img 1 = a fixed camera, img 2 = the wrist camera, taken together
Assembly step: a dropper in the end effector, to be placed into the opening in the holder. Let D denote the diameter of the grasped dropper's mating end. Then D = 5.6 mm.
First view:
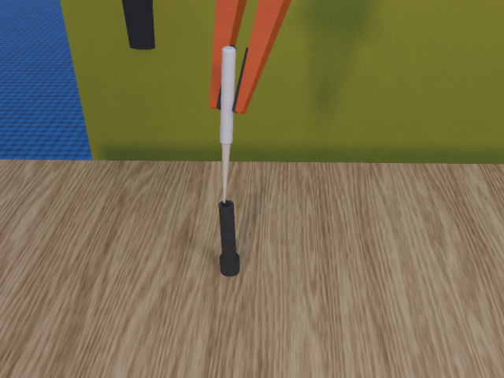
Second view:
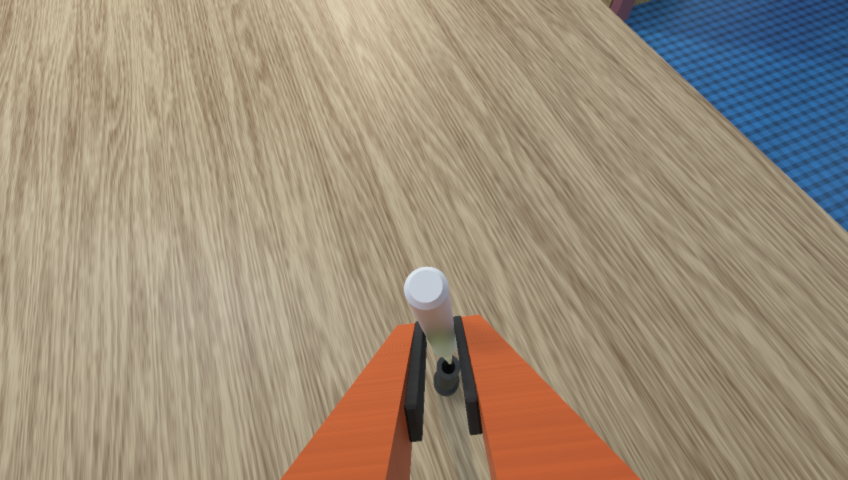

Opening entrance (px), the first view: [226, 204]
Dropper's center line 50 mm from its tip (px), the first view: [226, 136]
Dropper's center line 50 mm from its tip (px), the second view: [443, 342]
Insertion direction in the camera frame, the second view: [0.04, 0.46, 0.89]
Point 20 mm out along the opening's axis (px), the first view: [224, 179]
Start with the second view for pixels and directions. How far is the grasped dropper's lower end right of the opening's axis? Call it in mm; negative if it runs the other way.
0.7
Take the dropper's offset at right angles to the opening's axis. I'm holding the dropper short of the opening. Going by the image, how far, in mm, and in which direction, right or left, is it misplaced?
0.7 mm, right
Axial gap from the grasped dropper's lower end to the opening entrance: 2.2 mm
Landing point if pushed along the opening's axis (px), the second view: [449, 363]
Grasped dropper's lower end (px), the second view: [450, 362]
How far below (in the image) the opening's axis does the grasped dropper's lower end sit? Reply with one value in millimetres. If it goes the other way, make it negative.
-1.3
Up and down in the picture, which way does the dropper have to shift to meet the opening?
Down
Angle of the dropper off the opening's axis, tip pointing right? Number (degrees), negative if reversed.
3.8
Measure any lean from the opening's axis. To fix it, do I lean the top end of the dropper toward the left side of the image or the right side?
Right side
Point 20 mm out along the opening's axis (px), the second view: [449, 358]
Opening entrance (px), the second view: [448, 366]
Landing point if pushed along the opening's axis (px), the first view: [224, 205]
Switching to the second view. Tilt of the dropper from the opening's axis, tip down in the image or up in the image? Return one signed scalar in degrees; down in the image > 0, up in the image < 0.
-2.2
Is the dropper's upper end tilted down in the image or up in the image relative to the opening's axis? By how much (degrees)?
Down, 2.2°
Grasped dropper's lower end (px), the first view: [224, 202]
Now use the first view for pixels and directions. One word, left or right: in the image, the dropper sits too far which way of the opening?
left
